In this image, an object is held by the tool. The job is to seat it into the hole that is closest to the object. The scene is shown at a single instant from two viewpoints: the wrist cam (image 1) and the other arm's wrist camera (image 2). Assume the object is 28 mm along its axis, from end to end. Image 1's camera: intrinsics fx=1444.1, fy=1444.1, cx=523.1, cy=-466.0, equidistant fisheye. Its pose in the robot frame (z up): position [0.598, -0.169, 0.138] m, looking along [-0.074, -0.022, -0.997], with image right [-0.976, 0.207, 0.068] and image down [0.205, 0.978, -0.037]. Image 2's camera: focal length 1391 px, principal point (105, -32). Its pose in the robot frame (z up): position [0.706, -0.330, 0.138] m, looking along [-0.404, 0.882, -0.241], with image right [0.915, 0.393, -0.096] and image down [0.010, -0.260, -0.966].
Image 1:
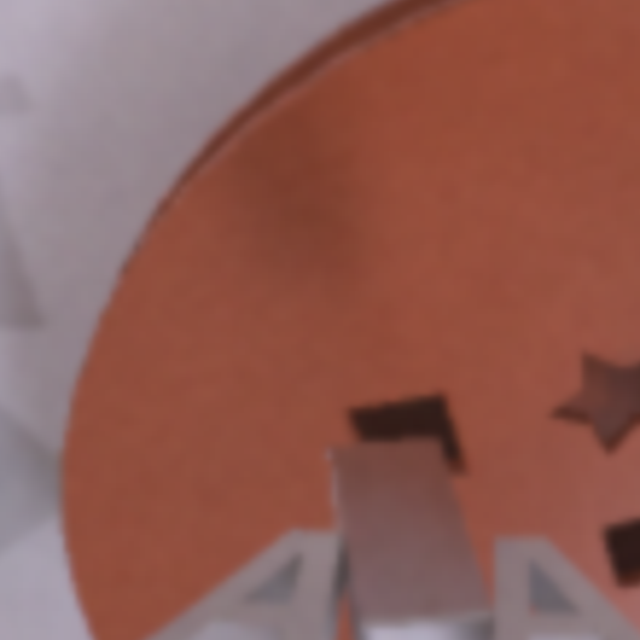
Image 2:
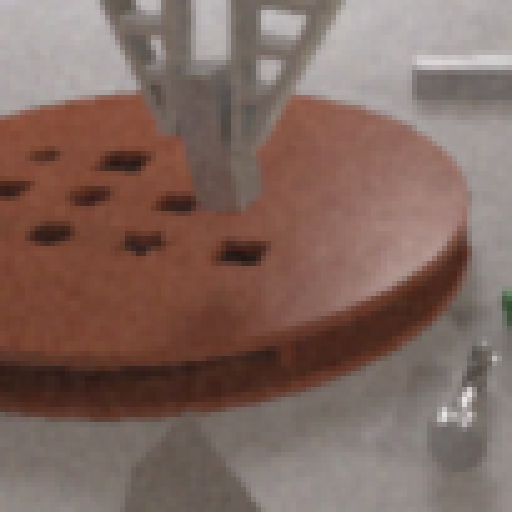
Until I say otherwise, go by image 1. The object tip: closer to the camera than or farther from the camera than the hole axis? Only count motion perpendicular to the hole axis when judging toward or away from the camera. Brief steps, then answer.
Image 1: tip at (385, 482), hole at (406, 442)
Image 2: tip at (232, 202), hole at (239, 251)
Let g be the gap along the axis, d the offset away from image 1's camera, and s the offset to the right in image 1
s ≈ -1.9 mm
In image 1 it looks 3.9 mm out along the axis: 0.56 g + 0.83 d + 0.01 s = 3.9
In image 2 it looks 9.6 mm out along the axis: 0.9 g + 0.36 d + 0.25 s = 9.6
Solving: g = 12.7 mm, d = -3.9 mm
=> closer

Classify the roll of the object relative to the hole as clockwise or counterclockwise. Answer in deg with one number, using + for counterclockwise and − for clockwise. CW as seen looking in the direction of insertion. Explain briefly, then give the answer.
Across its tip, its midline runs from (337, 485) to (433, 479)
Matched to the hole, that would run from (338, 493) to (431, 471)
So it's rolled about 12° clockwise
=> -12

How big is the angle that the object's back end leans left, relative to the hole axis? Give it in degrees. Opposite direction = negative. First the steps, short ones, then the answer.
Tip at (385, 482)
20 mm back along its center line: (414, 606)
If it were straight, that would be at (381, 620)
The difference has a component of 33.0 px right
At about 13.08 px/mm, that's 33.0 / 13.08 = 2.5 mm
Its back end leans asin(2.5 / 20) = 7° that way, so its tip points left
=> -7
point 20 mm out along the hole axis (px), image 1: (406, 562)
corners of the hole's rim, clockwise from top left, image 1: (345, 411), (444, 394), (467, 471), (370, 488)
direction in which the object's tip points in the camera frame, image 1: [-0.20, 0.11, 0.97]
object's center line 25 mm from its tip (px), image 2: (203, 83)
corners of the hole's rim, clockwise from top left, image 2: (223, 239), (270, 243), (255, 265), (208, 260)
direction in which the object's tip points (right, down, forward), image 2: [0.24, 0.95, 0.22]
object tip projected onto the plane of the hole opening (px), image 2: (237, 261)
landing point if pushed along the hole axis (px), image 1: (387, 411)

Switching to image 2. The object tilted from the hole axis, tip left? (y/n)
no

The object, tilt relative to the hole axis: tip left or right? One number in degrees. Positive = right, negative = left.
8
